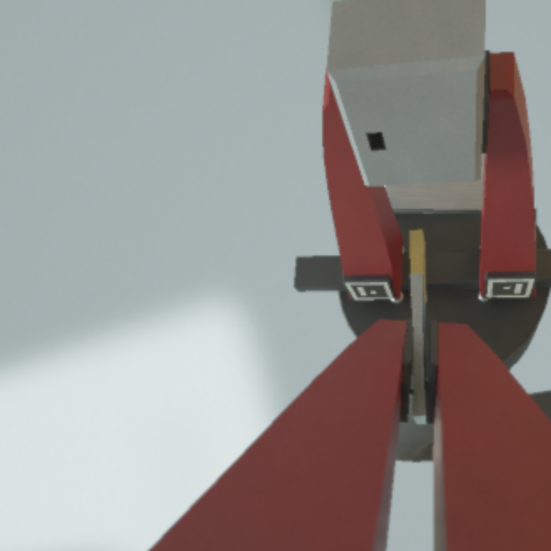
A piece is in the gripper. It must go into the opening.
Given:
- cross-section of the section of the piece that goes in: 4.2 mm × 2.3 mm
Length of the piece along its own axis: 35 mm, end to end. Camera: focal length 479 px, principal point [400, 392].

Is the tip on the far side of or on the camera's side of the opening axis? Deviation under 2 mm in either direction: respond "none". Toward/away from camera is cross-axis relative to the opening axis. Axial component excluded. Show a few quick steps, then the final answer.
Tip at [417, 236], opening at [376, 141]
Gap along the axis ≈ 23.2 mm
Pushed straight in, it lands at [421, 127]
Its miss has a component of 16.7 px towards the camera
Scale that way ≈ 3.65 px/mm
Offset = 16.7 / 3.65 = 4.6 mm
So: Camera's side
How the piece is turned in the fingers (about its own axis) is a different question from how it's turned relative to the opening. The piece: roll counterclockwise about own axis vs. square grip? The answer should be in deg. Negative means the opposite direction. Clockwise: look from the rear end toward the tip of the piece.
+7
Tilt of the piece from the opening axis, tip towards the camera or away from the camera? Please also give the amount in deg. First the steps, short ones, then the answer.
Tip at [417, 236]
30 mm back along its center line: [420, 392]
If it were straight, that would be at [411, 394]
The difference has a component of 1.6 px towards the camera
At about 1.24 px/mm, that's 1.6 / 1.24 = 1.3 mm
Its rear end leans asin(1.3 / 30) = 2° that way, so its tip points away from the camera
So: 2 degrees away
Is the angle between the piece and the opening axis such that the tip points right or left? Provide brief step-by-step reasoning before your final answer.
Tip at [417, 236]
30 mm back along its center line: [420, 392]
If it were straight, that would be at [411, 394]
The difference has a component of 8.6 px right
At about 5.82 px/mm, that's 8.6 / 5.82 = 1.5 mm
Its rear end leans asin(1.5 / 30) = 3° that way, so its tip points left
So: Left
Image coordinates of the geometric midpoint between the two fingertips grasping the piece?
[421, 347]
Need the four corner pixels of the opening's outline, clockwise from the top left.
[367, 133], [381, 132], [385, 149], [371, 150]
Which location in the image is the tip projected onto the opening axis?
[370, 245]
